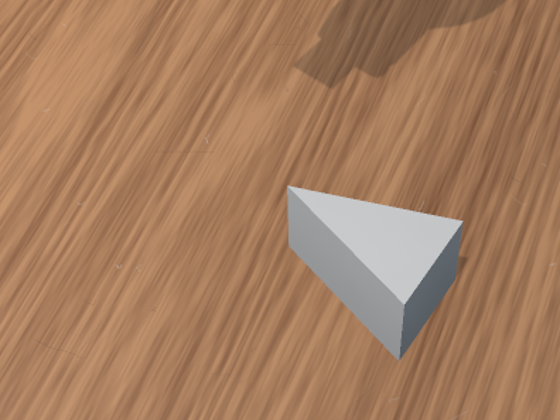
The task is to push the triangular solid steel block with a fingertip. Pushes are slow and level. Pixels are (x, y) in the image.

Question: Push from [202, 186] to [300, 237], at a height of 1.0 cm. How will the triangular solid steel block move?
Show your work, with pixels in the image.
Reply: In the image, it goes mostly right.
The center of mass is at [382, 266]. Projected to the push's height, it's at [381, 280].
The push's line passes through the center of mass.
Pushing right, through the center of mass, slides it with almost no turn.
Answer: It slides along with almost no turn.
